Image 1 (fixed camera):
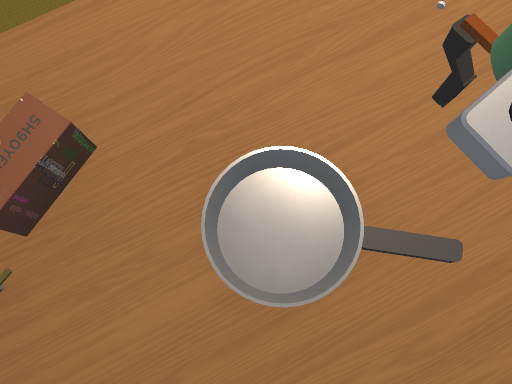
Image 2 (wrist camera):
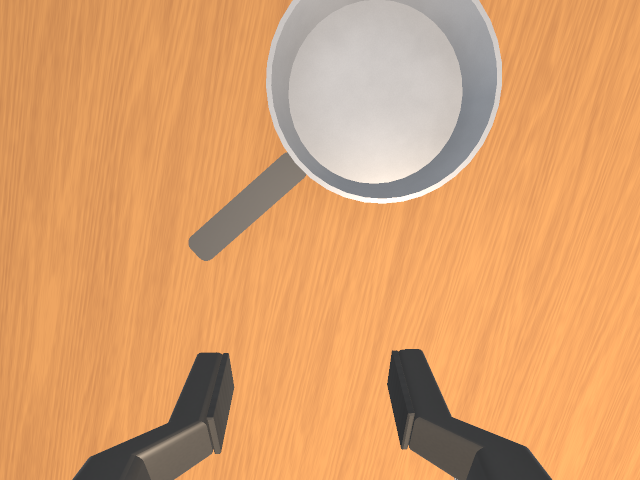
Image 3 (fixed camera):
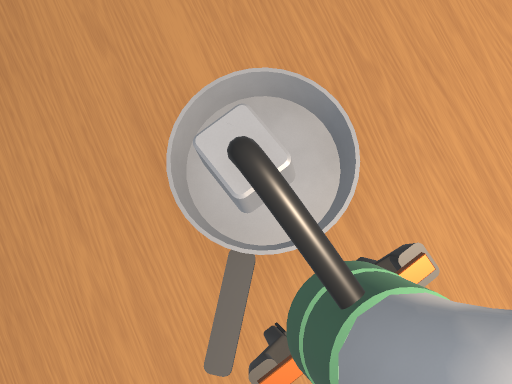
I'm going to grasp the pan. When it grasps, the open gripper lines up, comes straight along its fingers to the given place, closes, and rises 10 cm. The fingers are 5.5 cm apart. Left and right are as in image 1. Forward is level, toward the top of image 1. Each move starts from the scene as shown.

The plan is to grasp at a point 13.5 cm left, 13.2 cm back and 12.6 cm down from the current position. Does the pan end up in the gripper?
No.

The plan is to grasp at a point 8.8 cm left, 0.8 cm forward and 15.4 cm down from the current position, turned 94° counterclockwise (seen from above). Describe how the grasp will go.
It swings in the fingers, since they grip too far from its center of mass.
